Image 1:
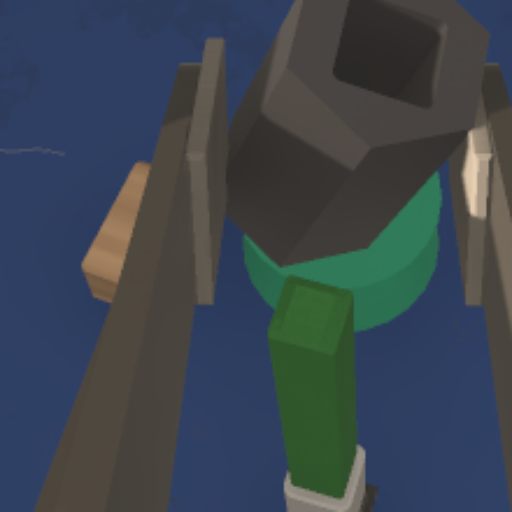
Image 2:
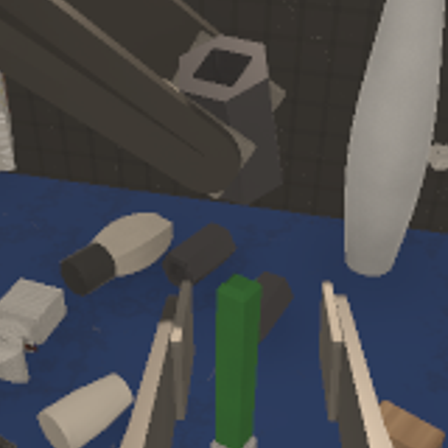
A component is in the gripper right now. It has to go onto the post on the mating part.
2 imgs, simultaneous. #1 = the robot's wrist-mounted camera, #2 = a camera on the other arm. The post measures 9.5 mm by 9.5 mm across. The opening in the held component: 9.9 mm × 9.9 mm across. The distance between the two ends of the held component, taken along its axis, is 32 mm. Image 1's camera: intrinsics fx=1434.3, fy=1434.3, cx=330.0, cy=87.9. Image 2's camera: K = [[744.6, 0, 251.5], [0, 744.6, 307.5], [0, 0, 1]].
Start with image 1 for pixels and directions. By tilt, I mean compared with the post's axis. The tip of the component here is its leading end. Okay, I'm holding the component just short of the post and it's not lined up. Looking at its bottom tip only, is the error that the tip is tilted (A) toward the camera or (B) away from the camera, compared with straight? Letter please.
B
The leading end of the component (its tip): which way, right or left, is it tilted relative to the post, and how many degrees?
Left, 17°
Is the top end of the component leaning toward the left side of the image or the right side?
Right side
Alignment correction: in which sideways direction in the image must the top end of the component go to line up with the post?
Left
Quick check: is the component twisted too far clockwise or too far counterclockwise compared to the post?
counterclockwise
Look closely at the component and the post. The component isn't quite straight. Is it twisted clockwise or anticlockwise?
anticlockwise
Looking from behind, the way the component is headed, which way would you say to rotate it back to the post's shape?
Clockwise.
